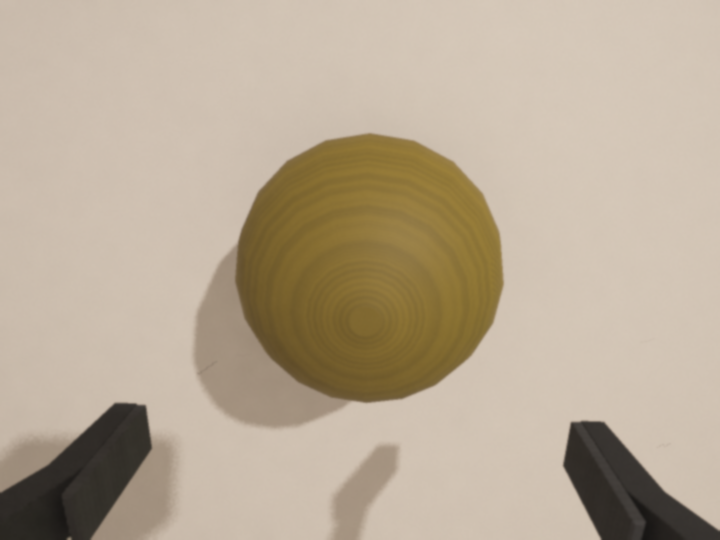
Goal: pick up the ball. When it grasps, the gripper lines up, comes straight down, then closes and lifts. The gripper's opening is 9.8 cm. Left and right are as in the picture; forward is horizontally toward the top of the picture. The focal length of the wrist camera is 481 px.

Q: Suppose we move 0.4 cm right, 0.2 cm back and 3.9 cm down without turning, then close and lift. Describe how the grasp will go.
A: It slips out as the fingers close.
